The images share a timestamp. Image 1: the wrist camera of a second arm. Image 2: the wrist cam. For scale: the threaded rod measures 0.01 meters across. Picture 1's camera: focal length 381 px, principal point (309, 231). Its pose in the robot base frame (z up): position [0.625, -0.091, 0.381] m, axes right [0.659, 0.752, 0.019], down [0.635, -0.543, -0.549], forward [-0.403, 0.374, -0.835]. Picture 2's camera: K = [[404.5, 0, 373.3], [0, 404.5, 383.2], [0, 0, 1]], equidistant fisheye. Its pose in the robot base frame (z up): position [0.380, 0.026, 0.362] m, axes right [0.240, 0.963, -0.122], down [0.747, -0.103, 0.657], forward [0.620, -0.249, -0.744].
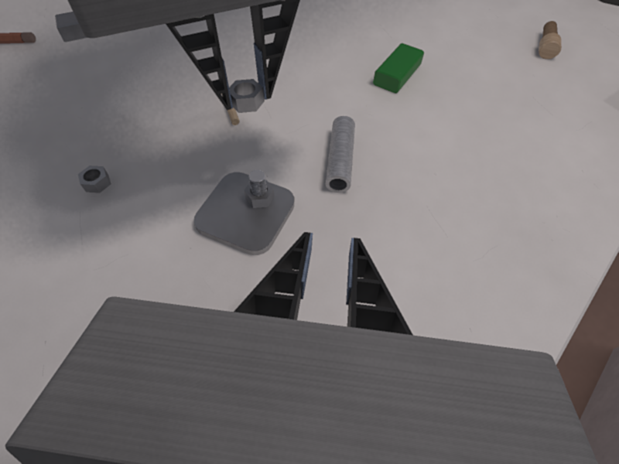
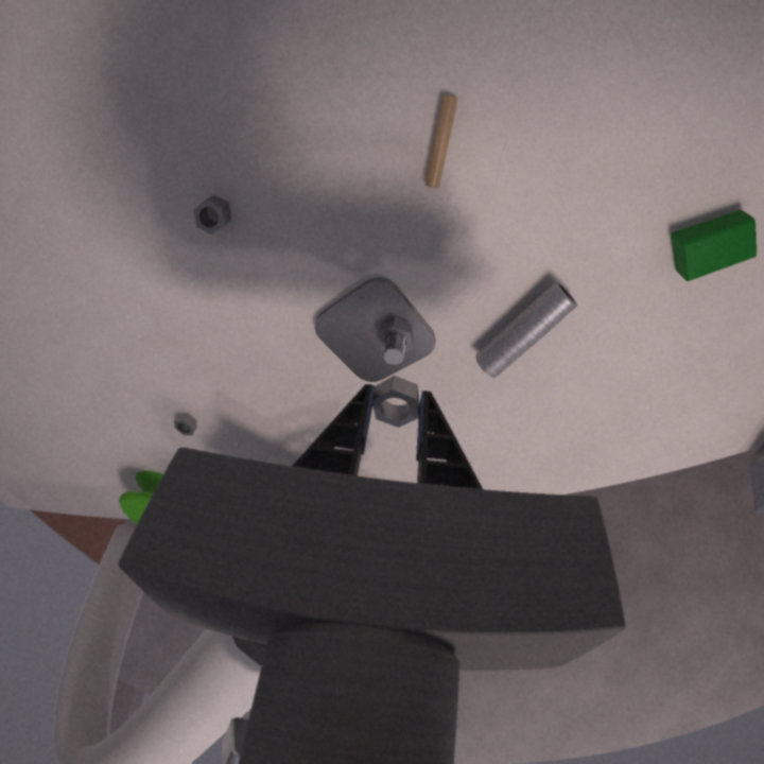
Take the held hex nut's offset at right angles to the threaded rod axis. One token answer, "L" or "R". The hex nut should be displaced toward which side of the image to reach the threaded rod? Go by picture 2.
L

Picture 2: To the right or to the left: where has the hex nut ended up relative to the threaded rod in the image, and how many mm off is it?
To the right, 4 mm

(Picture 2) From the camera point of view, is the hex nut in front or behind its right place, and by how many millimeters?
In front, 14 mm

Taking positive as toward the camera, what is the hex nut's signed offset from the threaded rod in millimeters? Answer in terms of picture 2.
+14 mm

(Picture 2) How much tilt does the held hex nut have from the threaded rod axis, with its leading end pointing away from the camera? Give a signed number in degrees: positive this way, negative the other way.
2

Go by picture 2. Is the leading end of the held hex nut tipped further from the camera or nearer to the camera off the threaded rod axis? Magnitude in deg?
Further, 2°

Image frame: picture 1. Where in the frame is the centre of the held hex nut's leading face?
(247, 102)

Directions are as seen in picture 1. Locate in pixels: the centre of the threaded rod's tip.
(256, 175)

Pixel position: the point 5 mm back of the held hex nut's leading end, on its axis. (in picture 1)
(245, 94)

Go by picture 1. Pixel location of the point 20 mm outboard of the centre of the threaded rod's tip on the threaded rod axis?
(253, 151)

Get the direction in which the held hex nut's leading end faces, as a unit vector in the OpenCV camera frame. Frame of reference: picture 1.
[0.02, 0.57, 0.82]

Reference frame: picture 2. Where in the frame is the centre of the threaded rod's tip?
(393, 357)

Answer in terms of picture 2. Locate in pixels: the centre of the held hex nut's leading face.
(397, 394)

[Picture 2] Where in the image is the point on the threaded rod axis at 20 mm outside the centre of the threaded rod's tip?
(389, 384)

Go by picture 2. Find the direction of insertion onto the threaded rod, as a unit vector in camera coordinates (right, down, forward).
[0.12, -0.66, 0.74]

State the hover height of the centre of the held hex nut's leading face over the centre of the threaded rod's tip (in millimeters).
41 mm

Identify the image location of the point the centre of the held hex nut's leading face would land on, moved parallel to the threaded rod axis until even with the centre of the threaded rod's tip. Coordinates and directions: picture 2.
(404, 333)

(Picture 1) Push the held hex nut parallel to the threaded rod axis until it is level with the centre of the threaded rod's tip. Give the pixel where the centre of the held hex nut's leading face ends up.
(254, 157)
